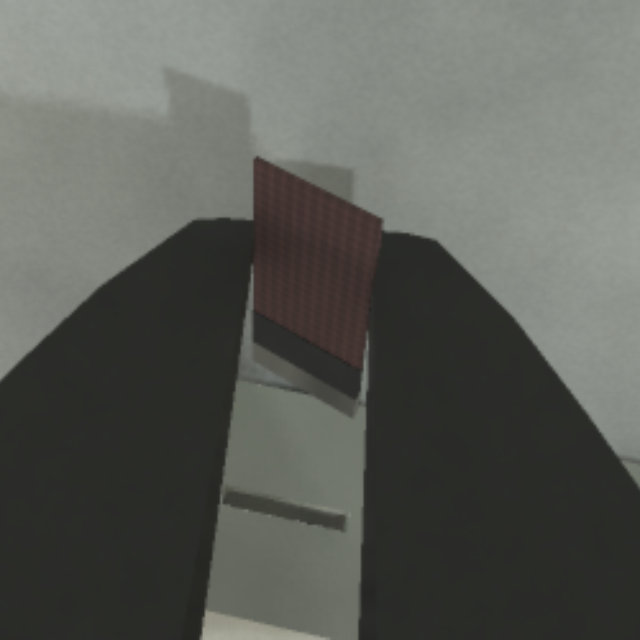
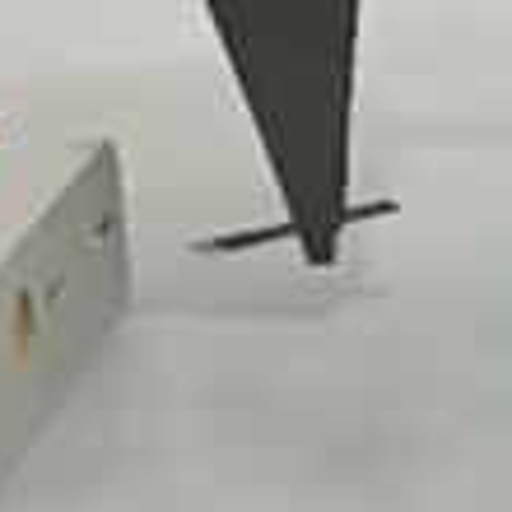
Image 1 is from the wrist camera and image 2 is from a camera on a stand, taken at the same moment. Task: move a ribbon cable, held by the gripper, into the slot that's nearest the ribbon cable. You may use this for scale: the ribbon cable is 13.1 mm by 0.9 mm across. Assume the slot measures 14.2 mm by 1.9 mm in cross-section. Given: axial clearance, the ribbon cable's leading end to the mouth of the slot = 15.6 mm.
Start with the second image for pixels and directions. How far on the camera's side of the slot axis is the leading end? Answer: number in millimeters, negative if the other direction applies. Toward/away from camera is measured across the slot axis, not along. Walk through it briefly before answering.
The second image: leading end at (198, 251), slot at (103, 228)
The first image: leading end at (303, 386), slot at (284, 508)
Let g be the gap along the axis, d the offset away from the second image's camera, and s the offset downward in the second image
s ≈ 4.6 mm
In the second image it looks 15.5 mm out along the axis: 0.98 g + 0.2 d = 15.5
In the first image it looks 0.5 mm across the axis (right is positive): -0.94 d + 0.33 s = 0.5
Solving: g = 15.6 mm, d = 1.1 mm
Answer: -1.1

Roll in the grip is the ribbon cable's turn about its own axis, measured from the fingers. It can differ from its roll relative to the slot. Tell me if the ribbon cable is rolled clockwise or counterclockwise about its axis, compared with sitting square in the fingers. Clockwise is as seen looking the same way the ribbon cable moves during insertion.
Clockwise

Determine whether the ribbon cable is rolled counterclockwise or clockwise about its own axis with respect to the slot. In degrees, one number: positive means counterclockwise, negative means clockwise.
-20

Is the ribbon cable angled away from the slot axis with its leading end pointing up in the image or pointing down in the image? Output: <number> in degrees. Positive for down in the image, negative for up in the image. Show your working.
Leading end at (198, 251)
30 mm back along its center line: (371, 210)
If it were straight, that would be at (376, 242)
The difference has a component of 32.0 px up in the image
At about 6.14 px/mm, that's 32.0 / 6.14 = 5.2 mm
Its rear end leans asin(5.2 / 30) = 10° that way, so its leading end points down in the image
Answer: 10

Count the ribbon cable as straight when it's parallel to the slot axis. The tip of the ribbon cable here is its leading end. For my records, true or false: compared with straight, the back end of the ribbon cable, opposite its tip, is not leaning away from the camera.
True

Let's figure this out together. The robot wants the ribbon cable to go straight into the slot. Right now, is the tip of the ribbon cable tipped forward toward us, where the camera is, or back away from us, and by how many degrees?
Back away from us, 2 degrees.

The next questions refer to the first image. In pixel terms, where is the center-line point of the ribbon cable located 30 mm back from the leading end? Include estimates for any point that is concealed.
(315, 218)

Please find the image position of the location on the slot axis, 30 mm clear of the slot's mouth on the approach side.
(305, 328)

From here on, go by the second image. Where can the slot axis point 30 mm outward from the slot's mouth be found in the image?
(281, 219)

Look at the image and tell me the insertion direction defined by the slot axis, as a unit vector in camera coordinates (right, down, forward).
[-0.98, 0.08, 0.20]

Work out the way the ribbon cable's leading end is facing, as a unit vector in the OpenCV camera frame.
[-0.95, 0.26, 0.20]

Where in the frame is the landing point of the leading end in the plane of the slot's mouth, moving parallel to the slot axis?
(106, 256)

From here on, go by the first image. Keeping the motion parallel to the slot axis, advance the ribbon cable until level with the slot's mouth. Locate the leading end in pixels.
(293, 473)
